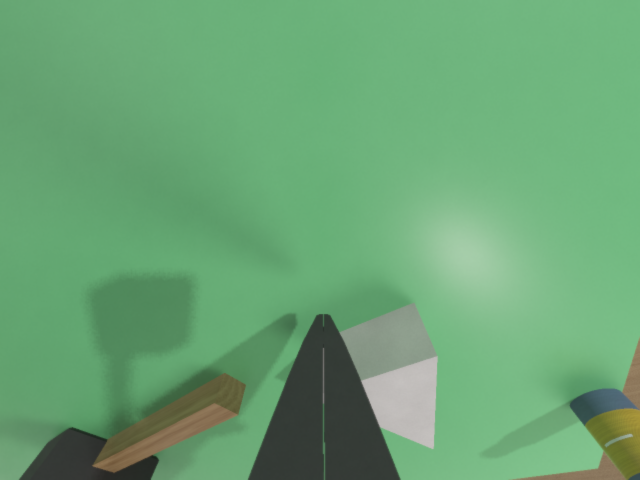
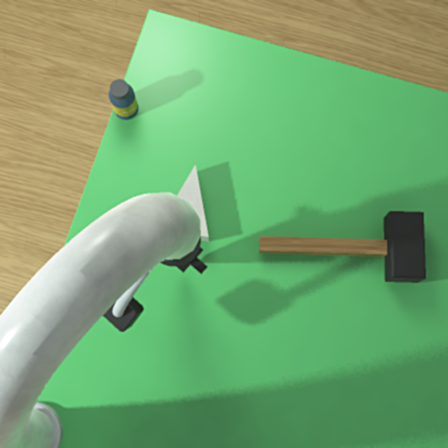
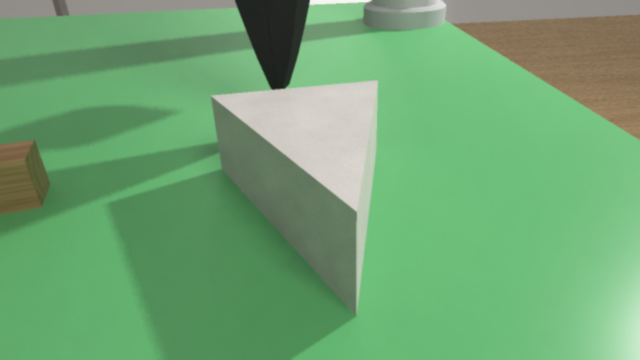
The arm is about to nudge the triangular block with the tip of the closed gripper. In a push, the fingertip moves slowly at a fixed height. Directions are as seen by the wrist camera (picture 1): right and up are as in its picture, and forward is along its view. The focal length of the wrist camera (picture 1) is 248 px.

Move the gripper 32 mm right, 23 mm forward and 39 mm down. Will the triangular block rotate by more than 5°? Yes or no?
No

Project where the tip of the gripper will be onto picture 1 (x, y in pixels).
(375, 370)

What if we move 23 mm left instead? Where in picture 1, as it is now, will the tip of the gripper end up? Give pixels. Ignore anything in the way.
(278, 318)

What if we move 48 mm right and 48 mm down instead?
(417, 411)

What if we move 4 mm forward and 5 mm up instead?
(323, 307)
